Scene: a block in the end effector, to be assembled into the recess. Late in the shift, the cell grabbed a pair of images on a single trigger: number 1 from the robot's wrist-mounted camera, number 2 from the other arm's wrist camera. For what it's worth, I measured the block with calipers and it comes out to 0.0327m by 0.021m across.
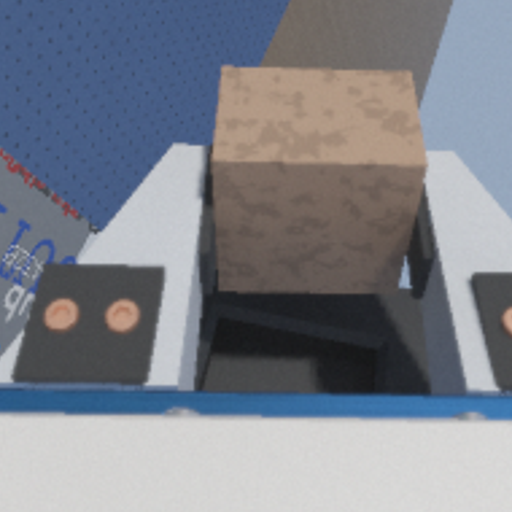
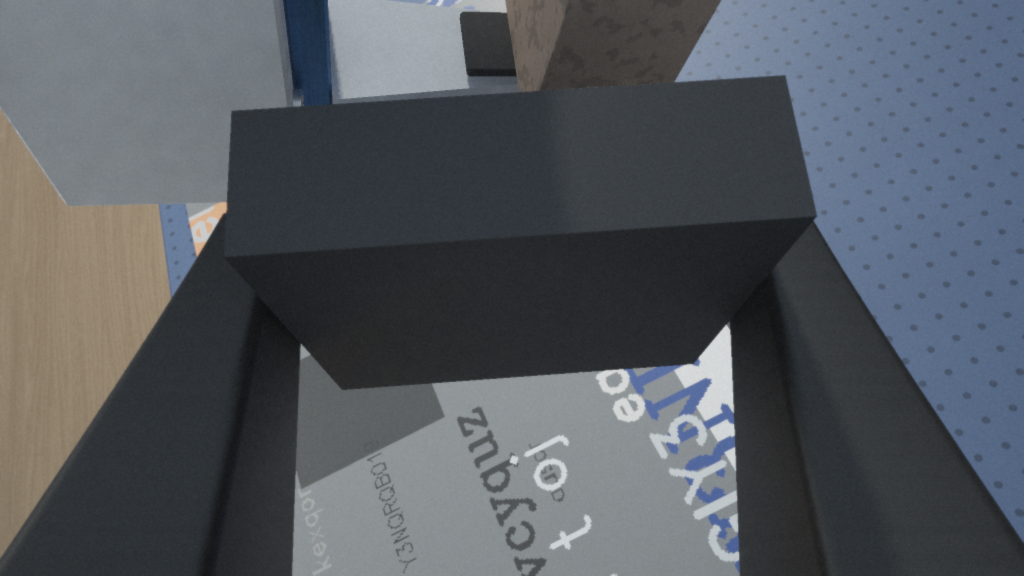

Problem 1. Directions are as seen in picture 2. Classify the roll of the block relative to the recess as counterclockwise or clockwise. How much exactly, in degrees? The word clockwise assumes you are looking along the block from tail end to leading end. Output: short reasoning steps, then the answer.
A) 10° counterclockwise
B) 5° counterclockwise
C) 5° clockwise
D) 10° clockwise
Across its leading end, its midline runs from [546, 68] to [682, 69]
Matched to the recess, that would run from [545, 76] to [685, 61]
So it's rolled about 10° counterclockwise
Answer: A

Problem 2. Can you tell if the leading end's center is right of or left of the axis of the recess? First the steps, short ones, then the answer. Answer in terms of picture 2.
Leading end at [615, 69], recess at [526, 215]
Gap along the axis ≈ 23.0 mm
Pushed straight in, it lands at [635, 210]
Its miss has a component of 109.5 px right
Scale that way ≈ 7.34 px/mm
Offset = 109.5 / 7.34 = 14.9 mm
Answer: Right

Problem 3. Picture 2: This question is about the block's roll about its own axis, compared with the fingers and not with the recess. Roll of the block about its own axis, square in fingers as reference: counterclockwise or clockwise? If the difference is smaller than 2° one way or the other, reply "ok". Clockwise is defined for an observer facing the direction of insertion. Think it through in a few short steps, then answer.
Across its leading end, its midline runs from [546, 68] to [682, 69]
Square in the fingers, that would run from [546, 68] to [682, 69]
So it's rolled about 0°
Answer: ok

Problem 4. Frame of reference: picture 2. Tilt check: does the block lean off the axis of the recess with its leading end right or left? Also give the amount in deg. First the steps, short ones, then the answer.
Leading end at [615, 69]
10 mm back along its center line: [604, 15]
If it were straight, that would be at [607, 13]
The difference has a component of 3.6 px left
At about 6.66 px/mm, that's 3.6 / 6.66 = 0.5 mm
Its tail end leans asin(0.5 / 10) = 3° that way, so its leading end points right
Answer: Right, 3°

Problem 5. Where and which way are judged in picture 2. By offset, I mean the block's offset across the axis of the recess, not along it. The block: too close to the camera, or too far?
Too far

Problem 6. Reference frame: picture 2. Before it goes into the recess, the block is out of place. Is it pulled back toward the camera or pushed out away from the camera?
Pushed out
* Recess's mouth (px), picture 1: [288, 378]
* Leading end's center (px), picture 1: [307, 244]
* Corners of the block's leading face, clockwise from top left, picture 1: [226, 198], [385, 202], [396, 295], [218, 291]
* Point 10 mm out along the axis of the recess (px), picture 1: [292, 352]
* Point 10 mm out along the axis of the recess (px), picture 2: [520, 150]
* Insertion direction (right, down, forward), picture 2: [0.07, 0.94, -0.34]
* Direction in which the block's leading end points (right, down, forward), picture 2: [0.12, 0.92, -0.37]
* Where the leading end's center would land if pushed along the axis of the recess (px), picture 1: [297, 310]

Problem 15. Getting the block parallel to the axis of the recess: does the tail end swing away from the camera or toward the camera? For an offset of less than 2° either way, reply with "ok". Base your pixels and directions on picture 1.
Away

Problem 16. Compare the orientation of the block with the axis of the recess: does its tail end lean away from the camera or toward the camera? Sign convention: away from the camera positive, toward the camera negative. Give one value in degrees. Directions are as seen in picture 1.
-3
